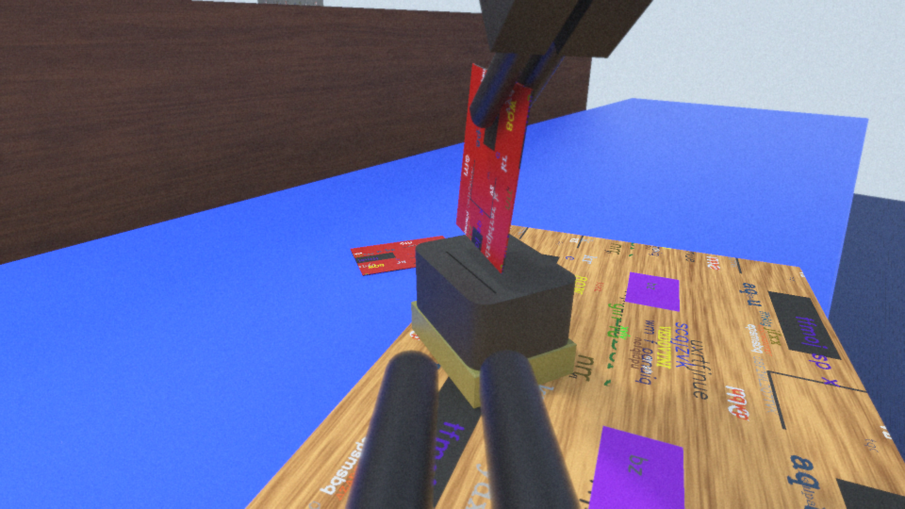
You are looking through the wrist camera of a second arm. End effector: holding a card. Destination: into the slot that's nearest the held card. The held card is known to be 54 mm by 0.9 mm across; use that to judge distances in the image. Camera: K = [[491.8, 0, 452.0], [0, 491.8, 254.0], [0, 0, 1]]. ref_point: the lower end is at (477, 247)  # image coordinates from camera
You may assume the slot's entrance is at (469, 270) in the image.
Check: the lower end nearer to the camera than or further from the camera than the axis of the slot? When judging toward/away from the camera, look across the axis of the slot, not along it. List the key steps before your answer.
Lower end at (477, 247), slot at (469, 270)
Gap along the axis ≈ 12.3 mm
Pushed straight in, it lands at (476, 268)
Its miss has a component of 2.8 px further from the camera
Scale that way ≈ 0.84 px/mm
Offset = 2.8 / 0.84 = 3.3 mm
So: Further

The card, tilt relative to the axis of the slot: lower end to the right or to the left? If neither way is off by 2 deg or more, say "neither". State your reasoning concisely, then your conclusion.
Lower end at (477, 247)
50 mm back along its center line: (489, 154)
If it were straight, that would be at (480, 151)
The difference has a component of 9.3 px to the right
At about 2.11 px/mm, that's 9.3 / 2.11 = 4.4 mm
Its back end leans asin(4.4 / 50) = 5° that way, so its lower end points to the left
So: Left

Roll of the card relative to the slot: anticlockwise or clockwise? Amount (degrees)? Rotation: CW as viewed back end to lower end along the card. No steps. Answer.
3 deg clockwise

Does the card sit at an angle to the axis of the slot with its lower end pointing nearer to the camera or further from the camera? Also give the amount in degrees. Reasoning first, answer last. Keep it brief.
If it were straight, the card would be seen about 66° from end-on
It's seen about 61° from end-on
Its back end leans 66 - 61 = 5° nearer to the camera, so its lower end points further from the camera
So: 5 deg further

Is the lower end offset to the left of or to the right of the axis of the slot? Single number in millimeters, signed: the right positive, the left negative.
+4.0

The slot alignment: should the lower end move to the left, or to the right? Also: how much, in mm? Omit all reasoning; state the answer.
4.0 mm left

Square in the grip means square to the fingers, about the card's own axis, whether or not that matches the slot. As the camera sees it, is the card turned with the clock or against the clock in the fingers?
against

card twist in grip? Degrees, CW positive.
-7°

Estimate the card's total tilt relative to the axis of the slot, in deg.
7
